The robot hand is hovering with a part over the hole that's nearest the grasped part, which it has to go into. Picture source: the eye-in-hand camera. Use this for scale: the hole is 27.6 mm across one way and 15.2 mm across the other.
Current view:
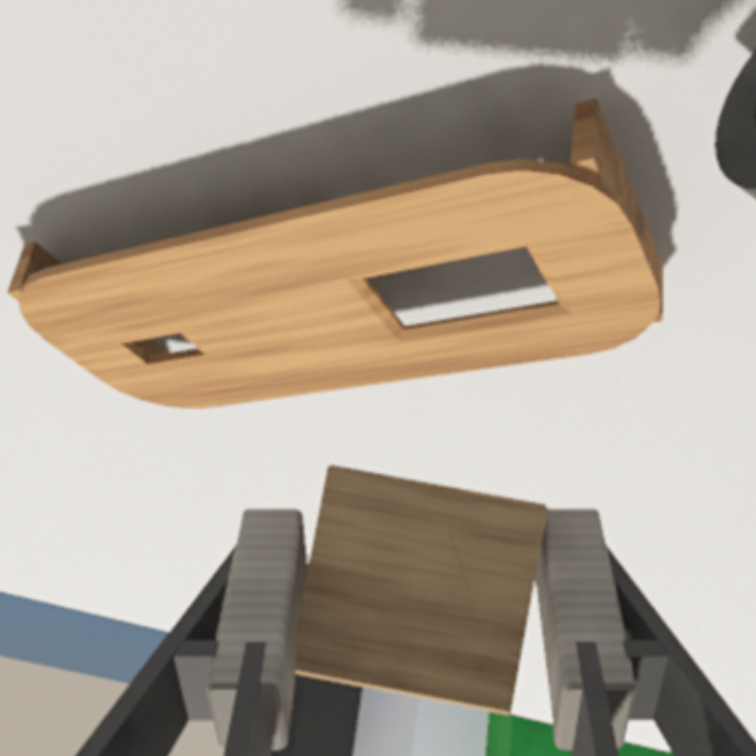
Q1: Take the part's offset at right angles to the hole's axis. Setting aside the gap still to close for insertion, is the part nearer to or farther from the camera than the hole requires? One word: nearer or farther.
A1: nearer

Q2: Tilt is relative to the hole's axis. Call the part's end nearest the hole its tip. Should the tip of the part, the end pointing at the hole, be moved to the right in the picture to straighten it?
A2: No

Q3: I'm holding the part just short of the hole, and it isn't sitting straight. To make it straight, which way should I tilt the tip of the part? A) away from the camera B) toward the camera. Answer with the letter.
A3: A
